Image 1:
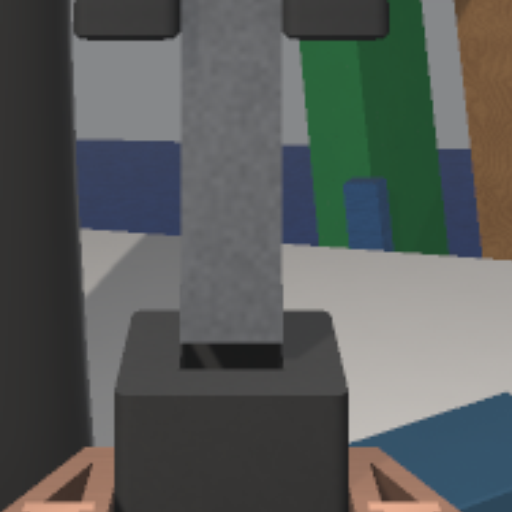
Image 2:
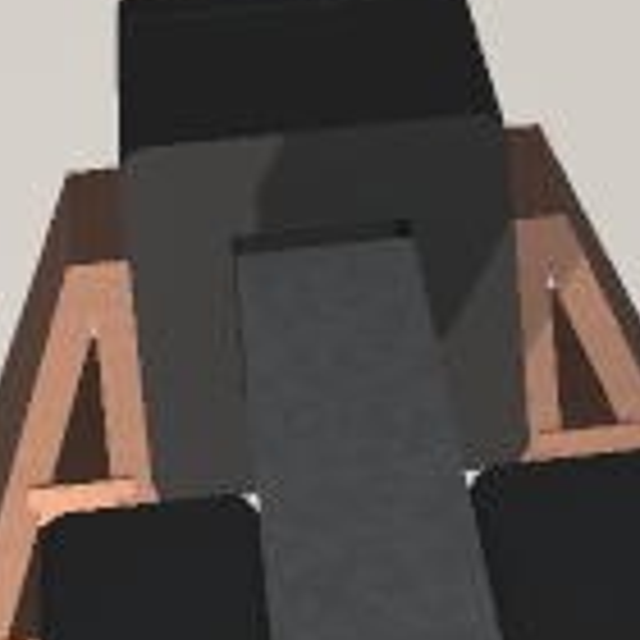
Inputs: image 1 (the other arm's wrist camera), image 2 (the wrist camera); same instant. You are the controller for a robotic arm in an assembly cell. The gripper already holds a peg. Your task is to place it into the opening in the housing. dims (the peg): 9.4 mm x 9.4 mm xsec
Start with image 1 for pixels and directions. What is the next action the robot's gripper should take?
It's lined up and straight, so slide it straight in.
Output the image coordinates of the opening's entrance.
(231, 348)
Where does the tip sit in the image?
(231, 323)
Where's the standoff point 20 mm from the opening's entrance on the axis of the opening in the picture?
(231, 136)
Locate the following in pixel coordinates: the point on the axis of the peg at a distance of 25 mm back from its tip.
(231, 59)
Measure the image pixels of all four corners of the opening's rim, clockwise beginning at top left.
(183, 329), (279, 329), (284, 369), (178, 369)
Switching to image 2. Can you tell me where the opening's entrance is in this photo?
(328, 310)
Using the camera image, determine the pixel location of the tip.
(331, 328)
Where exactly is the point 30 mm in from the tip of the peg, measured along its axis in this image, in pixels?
(373, 605)
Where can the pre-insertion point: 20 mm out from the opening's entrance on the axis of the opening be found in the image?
(354, 480)
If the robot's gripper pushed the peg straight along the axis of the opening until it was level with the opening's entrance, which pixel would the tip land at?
(328, 310)
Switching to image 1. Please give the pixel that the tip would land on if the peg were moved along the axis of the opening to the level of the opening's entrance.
(231, 348)
